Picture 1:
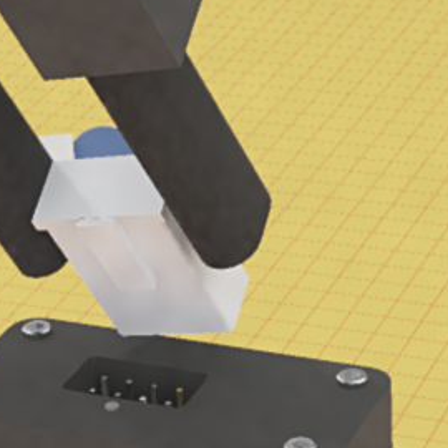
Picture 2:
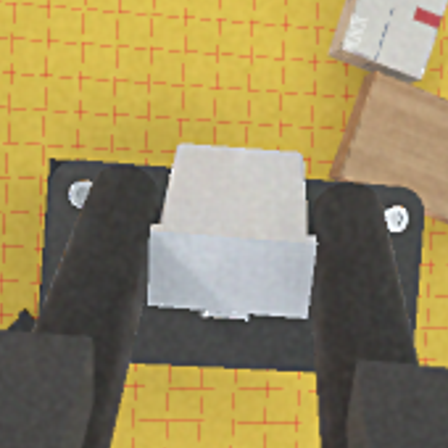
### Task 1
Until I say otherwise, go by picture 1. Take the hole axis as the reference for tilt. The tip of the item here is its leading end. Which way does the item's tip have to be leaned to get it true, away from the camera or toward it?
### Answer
Toward
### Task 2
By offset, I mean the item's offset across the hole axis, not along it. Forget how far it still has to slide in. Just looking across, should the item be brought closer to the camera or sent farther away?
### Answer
closer
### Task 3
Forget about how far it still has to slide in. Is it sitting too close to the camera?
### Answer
No
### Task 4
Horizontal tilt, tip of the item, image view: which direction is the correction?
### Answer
Left
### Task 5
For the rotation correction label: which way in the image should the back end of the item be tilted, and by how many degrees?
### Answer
Right, 21°
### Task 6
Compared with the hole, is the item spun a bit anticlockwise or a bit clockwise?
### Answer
anticlockwise
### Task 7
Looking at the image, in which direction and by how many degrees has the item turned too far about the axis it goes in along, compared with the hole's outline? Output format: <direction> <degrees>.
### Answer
counterclockwise 3
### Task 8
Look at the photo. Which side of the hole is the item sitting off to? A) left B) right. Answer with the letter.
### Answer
B
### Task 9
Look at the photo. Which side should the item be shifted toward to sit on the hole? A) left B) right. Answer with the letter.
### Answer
A
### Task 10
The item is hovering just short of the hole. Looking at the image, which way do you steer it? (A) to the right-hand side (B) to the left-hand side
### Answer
B
